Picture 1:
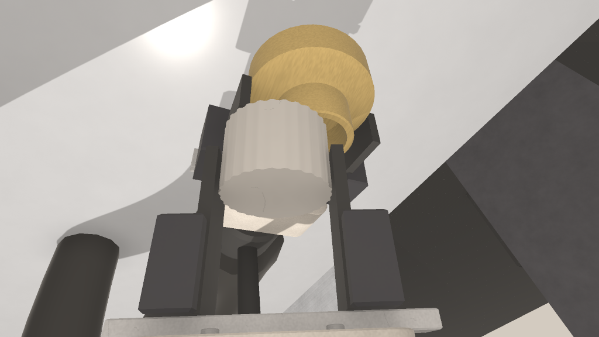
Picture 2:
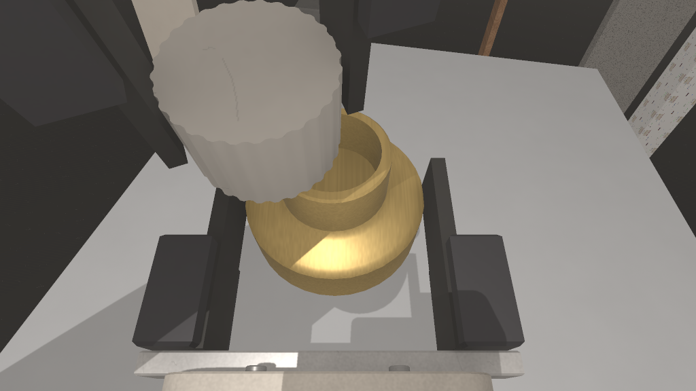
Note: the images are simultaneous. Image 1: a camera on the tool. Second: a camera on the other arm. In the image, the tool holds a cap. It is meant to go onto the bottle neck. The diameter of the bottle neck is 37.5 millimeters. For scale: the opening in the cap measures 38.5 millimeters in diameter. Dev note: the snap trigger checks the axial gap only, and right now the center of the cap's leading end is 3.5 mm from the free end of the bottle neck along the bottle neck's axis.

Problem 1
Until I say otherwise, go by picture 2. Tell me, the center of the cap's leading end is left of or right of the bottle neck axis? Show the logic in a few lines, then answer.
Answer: Leading end at (268, 137), bottle neck at (332, 150)
Gap along the axis ≈ 3.5 mm
Pushed straight on, it lands at (270, 144)
Its miss has a component of 60.3 px left
Scale that way ≈ 3.22 px/mm
Offset = 60.3 / 3.22 = 18.7 mm
So: left
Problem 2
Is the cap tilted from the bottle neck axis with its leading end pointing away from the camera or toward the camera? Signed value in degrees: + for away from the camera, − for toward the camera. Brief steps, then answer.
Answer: If it were straight, the cap would be seen about 41° from end-on
It's seen about 35° from end-on
Its rear end leans 41 - 35 = 6° toward the camera, so its leading end points away from the camera
So: 6
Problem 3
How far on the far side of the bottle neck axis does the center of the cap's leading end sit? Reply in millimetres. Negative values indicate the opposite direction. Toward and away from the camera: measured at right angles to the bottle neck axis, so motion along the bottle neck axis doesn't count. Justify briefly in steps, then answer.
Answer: Picture 2: leading end at (268, 137), bottle neck at (332, 150)
Picture 1: leading end at (276, 133), bottle neck at (314, 141)
Let g be the gap along the axis, d the offset away from picture 2's camera, and s the offset to the right in picture 2
s ≈ -18.7 mm
In picture 2 it looks 4.8 mm out along the axis: 0.62 g + 0.78 d + 0.1 s = 4.8
In picture 1 it looks -4.8 mm out along the axis: 0.74 g - 0.64 d + 0.2 s = -4.8
Solving: g = 3.5 mm, d = 5.7 mm
So: 5.7
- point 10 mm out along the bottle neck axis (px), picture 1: (315, 157)
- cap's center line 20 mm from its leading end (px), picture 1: (276, 173)
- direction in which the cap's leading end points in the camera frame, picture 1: [-0.03, -0.86, 0.51]
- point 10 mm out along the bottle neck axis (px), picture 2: (331, 128)
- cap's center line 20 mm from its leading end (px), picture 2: (256, 94)
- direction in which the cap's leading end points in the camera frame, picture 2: [-0.04, 0.42, 0.91]
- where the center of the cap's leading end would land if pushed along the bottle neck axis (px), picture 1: (276, 128)
